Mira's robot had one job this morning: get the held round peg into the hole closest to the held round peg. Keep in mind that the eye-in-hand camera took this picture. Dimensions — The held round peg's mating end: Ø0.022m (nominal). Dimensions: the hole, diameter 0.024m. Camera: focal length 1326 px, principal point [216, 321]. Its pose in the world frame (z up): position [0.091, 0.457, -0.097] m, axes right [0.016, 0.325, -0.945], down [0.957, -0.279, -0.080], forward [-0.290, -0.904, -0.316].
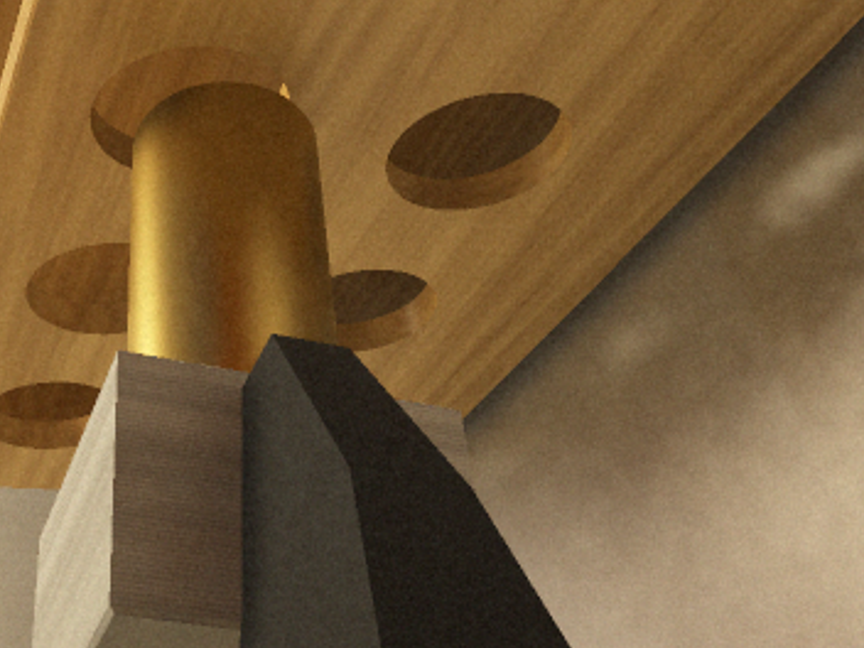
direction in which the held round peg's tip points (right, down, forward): [-0.02, -0.77, 0.64]
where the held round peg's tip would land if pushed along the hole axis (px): [220, 120]
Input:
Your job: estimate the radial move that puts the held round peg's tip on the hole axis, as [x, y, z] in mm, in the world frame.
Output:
[0.0, 0.0, 3.8]
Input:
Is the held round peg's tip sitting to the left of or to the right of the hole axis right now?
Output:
right
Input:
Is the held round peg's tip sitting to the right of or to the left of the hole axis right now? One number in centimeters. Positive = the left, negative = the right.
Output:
-0.35
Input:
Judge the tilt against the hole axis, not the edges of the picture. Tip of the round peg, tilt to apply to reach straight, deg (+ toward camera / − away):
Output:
9°
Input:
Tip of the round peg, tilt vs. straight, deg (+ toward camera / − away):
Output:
-9°
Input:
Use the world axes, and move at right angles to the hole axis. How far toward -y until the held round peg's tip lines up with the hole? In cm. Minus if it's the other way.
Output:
0.00
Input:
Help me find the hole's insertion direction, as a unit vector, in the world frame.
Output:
[-0.97, -0.26, 0.00]
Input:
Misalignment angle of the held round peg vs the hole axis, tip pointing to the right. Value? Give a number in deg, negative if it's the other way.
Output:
4
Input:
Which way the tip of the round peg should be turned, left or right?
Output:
It should be turned to the left.
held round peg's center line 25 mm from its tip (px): [231, 314]
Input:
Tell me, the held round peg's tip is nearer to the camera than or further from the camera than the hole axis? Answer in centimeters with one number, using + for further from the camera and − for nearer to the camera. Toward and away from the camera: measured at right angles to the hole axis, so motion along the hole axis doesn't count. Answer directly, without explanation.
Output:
0.15
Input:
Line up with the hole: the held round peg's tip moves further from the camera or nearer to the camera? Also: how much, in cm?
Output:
nearer, 0.15 cm
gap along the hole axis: 0.51 cm
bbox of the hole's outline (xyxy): [90, 46, 289, 177]
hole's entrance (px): [190, 116]
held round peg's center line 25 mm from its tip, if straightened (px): [248, 333]
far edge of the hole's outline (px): [198, 176]
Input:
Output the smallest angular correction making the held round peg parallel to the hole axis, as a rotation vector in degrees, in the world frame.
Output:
[-2, 7, -7]
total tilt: 10 degrees
